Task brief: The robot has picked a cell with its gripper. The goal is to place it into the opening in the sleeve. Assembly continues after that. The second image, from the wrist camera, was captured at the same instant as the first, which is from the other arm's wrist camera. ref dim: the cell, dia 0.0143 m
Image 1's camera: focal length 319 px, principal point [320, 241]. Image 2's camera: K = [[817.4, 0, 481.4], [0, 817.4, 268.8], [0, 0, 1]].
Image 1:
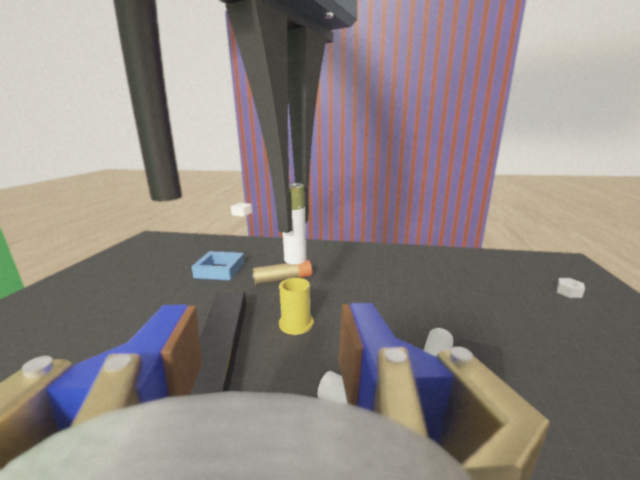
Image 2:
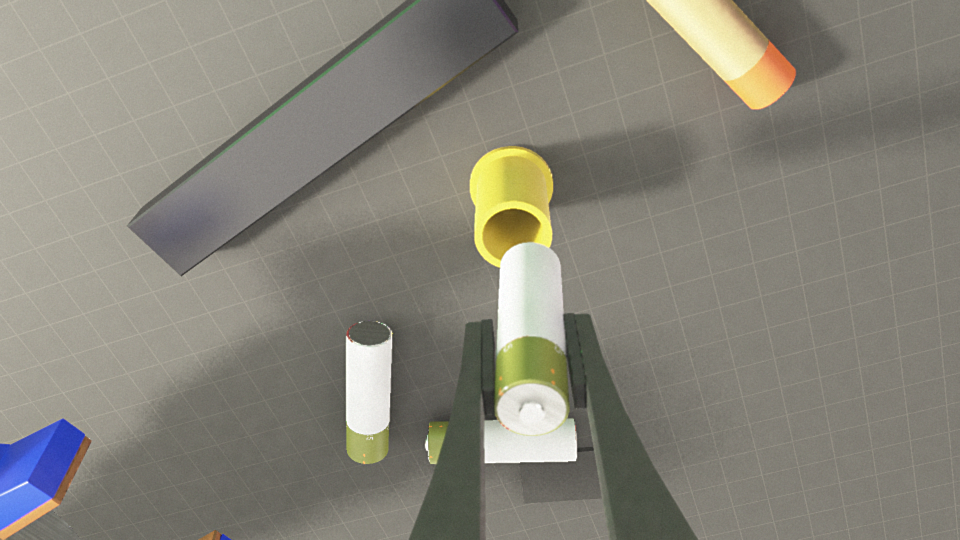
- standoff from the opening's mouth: 17 mm
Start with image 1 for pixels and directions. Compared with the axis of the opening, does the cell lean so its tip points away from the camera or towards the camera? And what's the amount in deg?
away, 2°
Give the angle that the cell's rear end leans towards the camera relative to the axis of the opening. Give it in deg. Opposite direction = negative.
2
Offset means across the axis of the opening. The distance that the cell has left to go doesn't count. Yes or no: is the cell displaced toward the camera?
No
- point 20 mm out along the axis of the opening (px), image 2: [514, 277]
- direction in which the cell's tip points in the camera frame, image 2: [0.05, -0.54, 0.84]
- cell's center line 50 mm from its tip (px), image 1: [292, 185]
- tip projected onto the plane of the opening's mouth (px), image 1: [296, 282]
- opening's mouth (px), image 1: [294, 284]
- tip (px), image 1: [295, 259]
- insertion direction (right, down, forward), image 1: [0.02, 0.93, 0.36]
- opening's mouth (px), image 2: [513, 236]
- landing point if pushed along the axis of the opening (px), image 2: [528, 233]
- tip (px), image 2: [530, 267]
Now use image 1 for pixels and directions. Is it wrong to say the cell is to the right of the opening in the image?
No
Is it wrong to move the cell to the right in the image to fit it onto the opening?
Yes
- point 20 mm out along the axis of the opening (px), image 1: [293, 257]
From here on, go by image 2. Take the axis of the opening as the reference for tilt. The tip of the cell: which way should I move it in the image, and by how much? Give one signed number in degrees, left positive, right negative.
2°
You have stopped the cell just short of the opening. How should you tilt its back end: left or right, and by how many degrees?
Right, 2°
